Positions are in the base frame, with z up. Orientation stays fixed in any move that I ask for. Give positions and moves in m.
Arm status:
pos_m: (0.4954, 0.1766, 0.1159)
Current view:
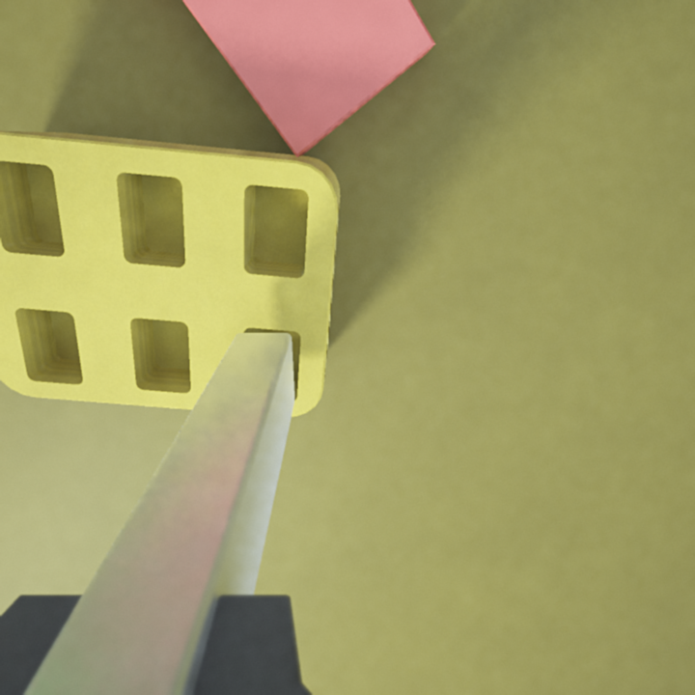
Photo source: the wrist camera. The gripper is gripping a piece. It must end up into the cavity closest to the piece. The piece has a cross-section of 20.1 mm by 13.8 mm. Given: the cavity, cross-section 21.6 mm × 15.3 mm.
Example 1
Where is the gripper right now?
(0.4954, 0.1766, 0.1159)

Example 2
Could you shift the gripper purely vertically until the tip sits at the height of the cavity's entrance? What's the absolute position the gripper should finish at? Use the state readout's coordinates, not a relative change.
(0.4954, 0.1766, 0.1074)

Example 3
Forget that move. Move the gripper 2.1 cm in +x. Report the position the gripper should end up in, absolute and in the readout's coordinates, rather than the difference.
(0.5164, 0.1766, 0.1159)
